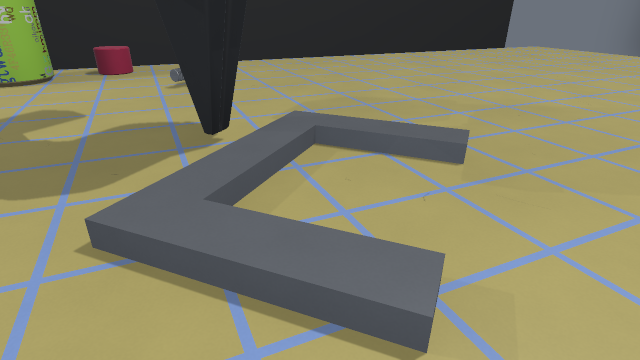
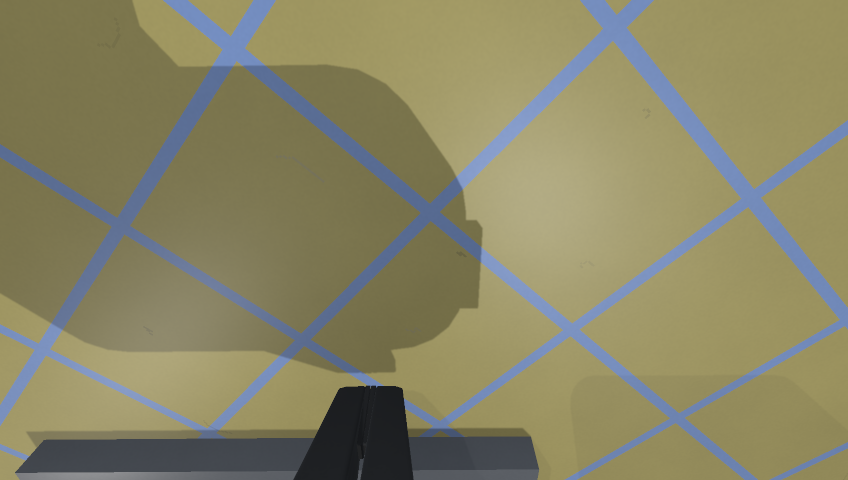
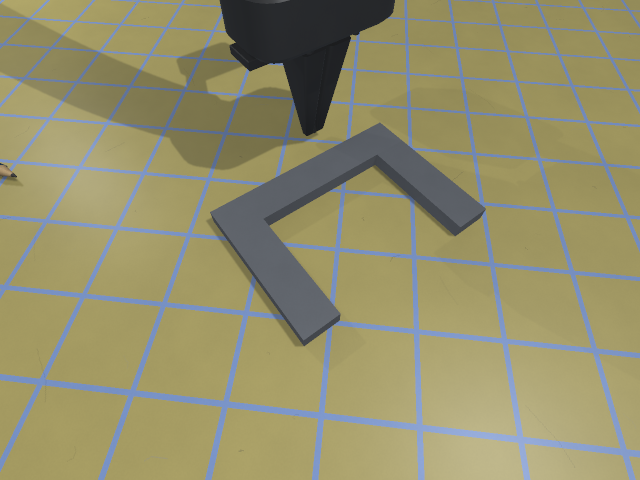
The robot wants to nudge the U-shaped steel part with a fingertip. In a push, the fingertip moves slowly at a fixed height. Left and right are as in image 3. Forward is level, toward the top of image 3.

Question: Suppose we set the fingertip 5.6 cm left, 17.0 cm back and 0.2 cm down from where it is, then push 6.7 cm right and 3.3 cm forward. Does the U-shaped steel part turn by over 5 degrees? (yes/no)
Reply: yes
